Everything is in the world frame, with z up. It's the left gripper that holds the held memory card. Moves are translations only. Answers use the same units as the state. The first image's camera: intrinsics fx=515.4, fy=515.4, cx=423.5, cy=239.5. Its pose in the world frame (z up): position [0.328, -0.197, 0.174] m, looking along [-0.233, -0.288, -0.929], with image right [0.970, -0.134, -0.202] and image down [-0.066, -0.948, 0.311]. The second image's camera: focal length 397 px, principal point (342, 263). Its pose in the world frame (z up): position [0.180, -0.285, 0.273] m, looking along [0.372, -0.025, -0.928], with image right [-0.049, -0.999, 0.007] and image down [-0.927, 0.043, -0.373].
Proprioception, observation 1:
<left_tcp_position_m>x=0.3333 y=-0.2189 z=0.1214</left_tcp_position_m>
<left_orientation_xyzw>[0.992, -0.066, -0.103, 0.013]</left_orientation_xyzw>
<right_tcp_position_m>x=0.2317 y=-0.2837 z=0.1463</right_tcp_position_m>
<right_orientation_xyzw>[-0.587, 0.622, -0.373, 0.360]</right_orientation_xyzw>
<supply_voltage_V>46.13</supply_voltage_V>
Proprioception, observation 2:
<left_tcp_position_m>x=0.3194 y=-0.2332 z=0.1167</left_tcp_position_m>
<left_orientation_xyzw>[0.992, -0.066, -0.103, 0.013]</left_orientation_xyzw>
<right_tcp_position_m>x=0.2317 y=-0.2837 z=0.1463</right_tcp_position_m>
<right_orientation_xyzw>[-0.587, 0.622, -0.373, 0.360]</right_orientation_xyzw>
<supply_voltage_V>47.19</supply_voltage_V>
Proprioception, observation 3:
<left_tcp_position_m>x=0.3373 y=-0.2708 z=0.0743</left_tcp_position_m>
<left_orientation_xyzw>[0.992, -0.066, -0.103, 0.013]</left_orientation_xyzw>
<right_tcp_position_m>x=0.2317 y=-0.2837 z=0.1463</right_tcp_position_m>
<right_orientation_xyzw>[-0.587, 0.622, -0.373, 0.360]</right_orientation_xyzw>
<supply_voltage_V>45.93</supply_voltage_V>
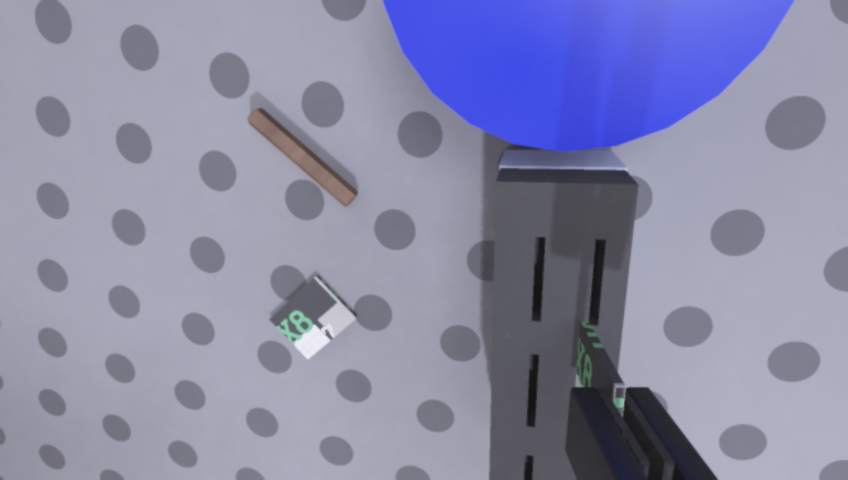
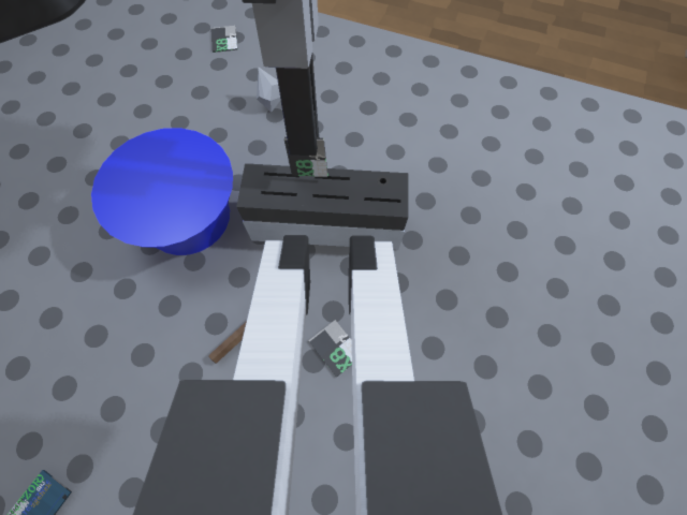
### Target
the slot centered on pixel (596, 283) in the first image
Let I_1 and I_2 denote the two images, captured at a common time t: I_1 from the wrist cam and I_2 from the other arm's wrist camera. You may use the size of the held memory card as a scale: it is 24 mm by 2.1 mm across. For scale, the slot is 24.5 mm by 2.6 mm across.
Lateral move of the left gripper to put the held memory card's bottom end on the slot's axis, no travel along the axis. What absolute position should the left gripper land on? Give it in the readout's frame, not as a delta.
x=0.3427 y=-0.2512 z=0.0743
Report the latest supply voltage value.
45.93 V
